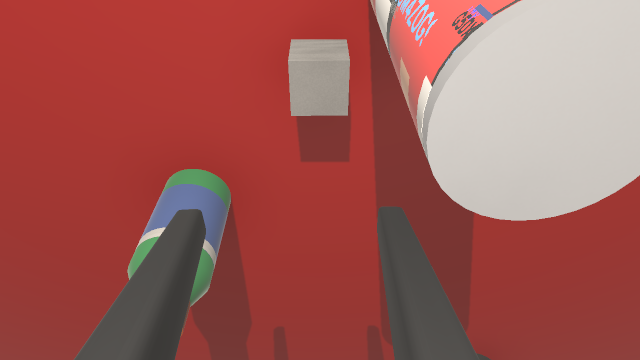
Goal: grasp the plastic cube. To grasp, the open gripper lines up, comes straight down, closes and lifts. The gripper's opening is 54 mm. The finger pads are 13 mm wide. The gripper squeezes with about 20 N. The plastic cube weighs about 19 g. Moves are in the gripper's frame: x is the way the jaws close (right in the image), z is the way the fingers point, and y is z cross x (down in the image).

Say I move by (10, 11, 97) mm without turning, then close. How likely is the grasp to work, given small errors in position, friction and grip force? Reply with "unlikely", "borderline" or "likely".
likely
